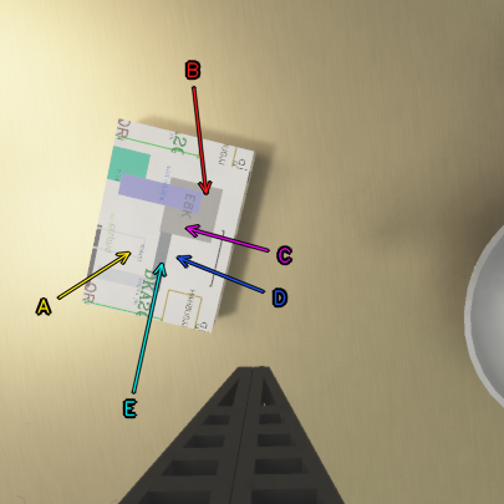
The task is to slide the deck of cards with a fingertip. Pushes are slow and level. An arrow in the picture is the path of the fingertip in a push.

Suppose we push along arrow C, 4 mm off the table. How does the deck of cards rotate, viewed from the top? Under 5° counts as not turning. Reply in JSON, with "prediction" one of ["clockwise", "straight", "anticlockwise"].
{"prediction": "straight"}
